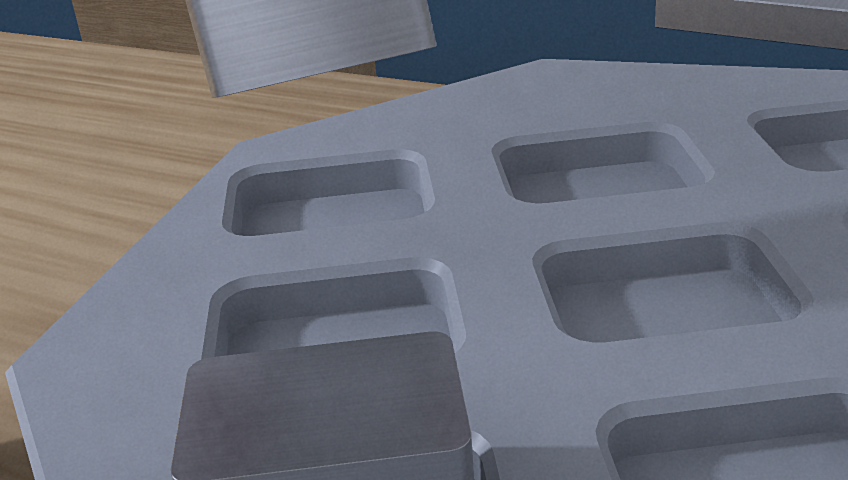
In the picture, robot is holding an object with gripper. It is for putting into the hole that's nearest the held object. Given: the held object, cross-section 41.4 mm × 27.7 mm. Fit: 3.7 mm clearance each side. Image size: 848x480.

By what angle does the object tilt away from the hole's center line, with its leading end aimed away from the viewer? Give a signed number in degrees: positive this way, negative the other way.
-18

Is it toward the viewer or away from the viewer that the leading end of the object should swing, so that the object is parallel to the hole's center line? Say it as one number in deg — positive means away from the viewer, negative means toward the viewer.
18

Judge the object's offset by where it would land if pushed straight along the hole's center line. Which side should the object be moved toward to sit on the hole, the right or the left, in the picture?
left

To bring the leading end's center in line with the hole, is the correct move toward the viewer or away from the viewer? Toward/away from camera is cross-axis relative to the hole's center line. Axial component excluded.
Toward

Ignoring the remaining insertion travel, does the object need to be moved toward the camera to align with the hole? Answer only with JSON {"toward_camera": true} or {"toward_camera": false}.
{"toward_camera": true}

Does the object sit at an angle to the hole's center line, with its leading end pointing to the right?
Yes

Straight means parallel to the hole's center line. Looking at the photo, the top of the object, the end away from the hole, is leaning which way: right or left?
left

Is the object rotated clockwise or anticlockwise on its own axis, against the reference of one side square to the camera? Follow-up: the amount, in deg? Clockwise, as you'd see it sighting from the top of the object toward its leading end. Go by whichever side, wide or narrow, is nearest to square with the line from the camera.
3 degrees clockwise

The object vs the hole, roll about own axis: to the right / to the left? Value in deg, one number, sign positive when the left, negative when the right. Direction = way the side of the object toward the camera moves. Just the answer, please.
0

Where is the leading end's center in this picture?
[326, 68]

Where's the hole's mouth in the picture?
[332, 316]

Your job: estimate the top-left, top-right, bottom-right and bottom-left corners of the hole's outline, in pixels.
[221, 283], [439, 258], [460, 353], [207, 383]

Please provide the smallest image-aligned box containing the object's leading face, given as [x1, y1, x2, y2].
[209, 41, 438, 99]

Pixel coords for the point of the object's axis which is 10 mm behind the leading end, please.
[314, 15]

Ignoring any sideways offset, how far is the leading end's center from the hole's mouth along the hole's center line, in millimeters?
50.7 mm

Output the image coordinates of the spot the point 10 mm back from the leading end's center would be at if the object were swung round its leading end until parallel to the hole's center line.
[320, 17]
